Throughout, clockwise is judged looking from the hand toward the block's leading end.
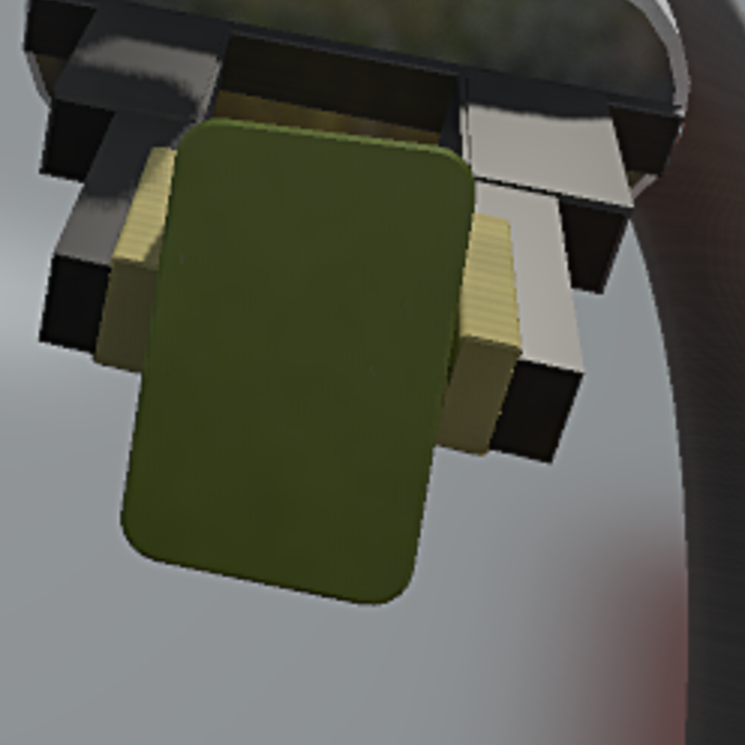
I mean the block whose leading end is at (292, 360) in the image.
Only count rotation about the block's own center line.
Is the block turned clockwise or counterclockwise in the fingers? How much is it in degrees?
4.1° clockwise

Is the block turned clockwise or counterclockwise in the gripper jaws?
Clockwise
